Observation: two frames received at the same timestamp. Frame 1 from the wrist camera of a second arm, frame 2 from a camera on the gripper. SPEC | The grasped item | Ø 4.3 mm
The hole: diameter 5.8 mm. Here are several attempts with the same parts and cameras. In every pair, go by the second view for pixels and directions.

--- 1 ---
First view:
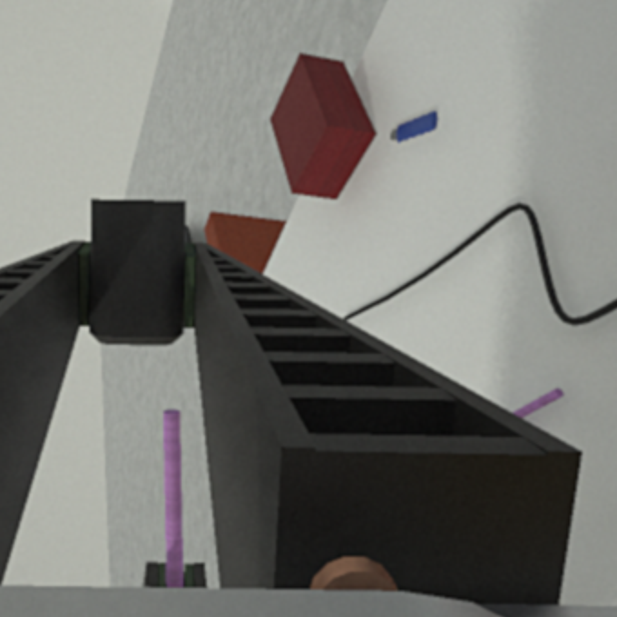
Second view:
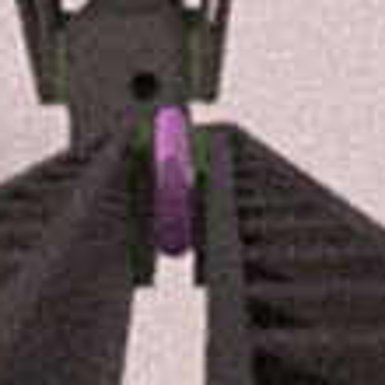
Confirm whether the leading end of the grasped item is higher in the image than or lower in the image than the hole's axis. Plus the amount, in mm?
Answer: 2 mm lower
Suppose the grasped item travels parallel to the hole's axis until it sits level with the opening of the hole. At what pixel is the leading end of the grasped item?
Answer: [175, 98]

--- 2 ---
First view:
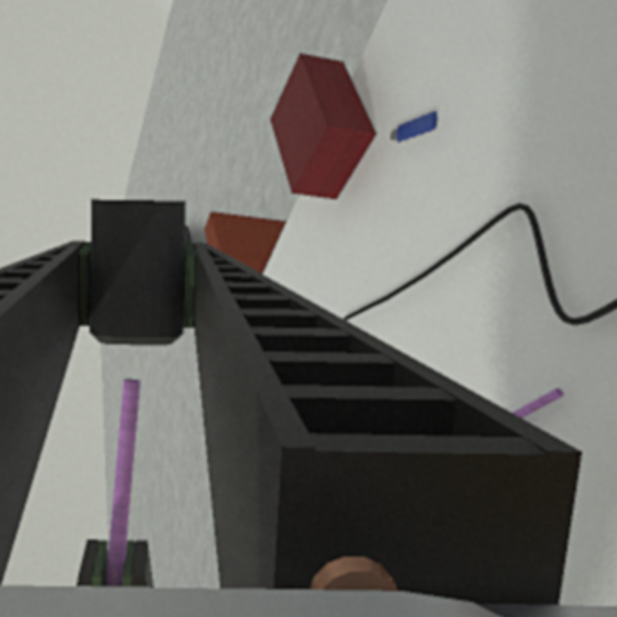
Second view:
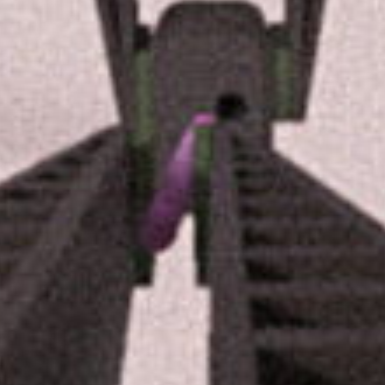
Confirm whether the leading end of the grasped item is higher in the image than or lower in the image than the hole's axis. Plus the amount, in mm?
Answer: 1 mm lower
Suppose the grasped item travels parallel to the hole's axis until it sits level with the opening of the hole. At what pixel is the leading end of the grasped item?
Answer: [205, 112]
